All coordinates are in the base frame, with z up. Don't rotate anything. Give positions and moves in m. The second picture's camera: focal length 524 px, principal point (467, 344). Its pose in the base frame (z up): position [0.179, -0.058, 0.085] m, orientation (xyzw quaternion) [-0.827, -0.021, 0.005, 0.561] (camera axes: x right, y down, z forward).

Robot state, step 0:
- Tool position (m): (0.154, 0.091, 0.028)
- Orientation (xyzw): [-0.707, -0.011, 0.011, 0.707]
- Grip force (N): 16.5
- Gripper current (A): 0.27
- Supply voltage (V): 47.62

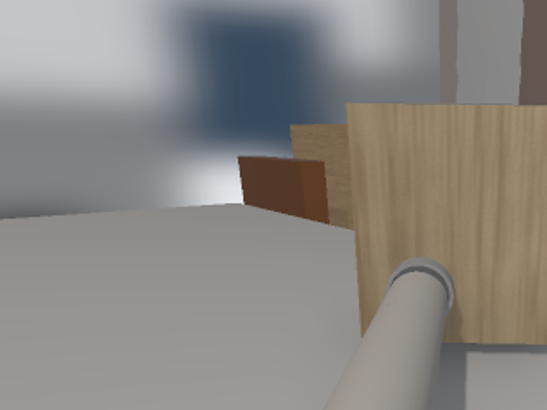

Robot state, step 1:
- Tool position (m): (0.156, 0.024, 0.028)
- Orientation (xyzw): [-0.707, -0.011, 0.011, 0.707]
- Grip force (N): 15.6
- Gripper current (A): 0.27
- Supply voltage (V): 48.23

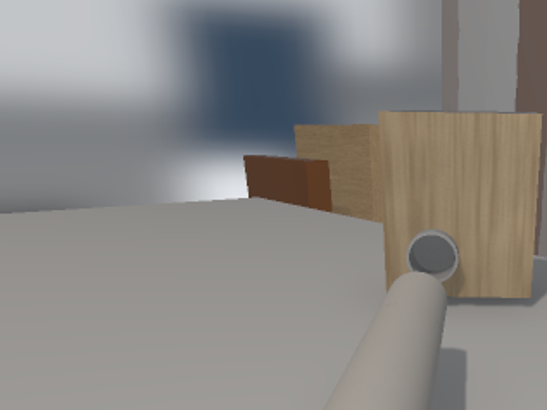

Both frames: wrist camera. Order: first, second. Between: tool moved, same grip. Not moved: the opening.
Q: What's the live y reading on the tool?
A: 0.024
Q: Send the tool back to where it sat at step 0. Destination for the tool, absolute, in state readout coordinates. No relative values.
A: (0.154, 0.091, 0.028)
